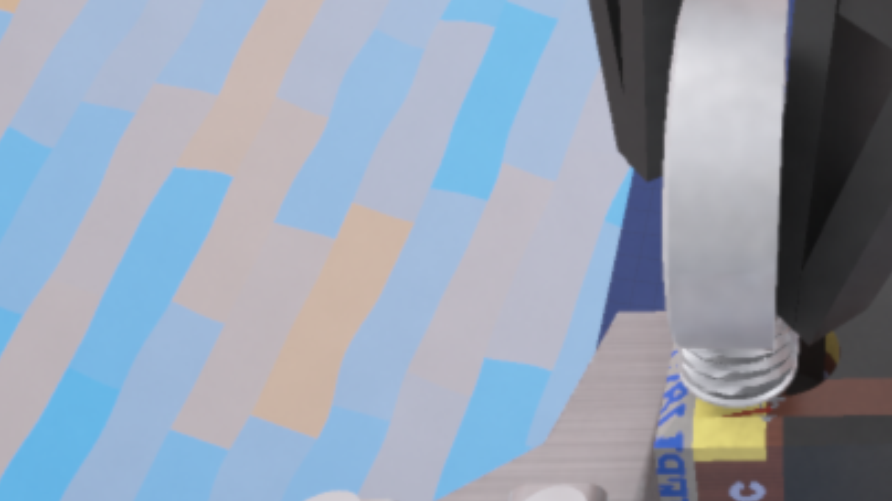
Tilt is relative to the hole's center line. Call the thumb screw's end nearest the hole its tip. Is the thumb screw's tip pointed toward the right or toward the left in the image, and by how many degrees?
Toward the left, 3°
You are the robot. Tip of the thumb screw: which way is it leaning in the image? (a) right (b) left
b
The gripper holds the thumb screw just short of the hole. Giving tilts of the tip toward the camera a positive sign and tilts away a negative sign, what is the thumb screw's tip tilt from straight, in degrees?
+2°
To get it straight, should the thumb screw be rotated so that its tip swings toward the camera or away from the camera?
Away from the camera
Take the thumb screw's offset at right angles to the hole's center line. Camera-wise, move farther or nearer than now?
Farther
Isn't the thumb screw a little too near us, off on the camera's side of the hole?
Yes
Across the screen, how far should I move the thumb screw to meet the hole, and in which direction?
4 mm to the right
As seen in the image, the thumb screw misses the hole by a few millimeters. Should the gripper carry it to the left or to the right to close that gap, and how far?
To the right, 4 mm
